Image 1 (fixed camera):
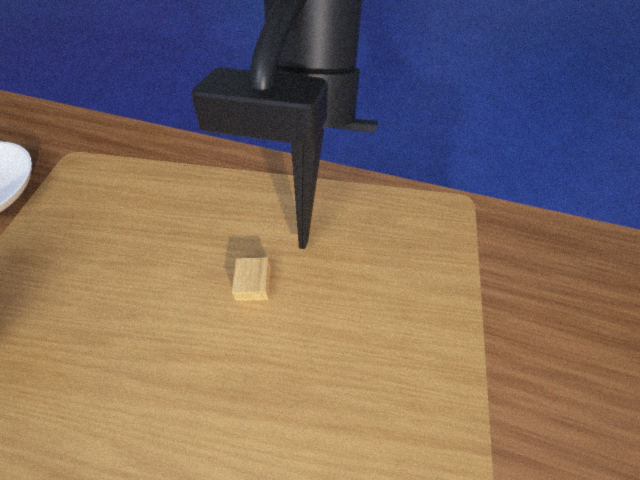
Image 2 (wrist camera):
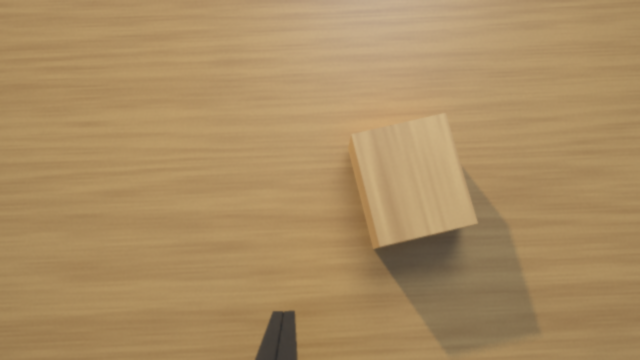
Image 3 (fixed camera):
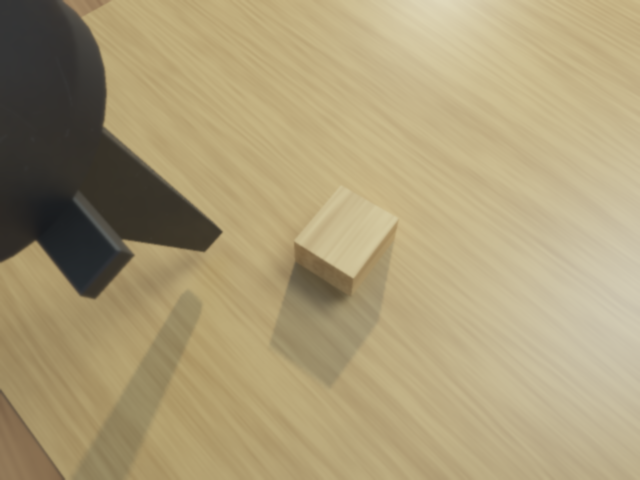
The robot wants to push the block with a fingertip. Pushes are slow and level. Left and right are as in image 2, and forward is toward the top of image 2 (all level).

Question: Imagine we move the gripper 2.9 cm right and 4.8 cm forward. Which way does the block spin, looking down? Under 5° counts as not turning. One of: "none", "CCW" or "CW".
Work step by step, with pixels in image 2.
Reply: The push goes from (284, 326) to (383, 162).
In image 2, it goes mostly up.
The center of mass is at (408, 183).
The push's line passes left of the center of mass.
Pushing up, left of the center of mass, turns it clockwise.
Answer: CW
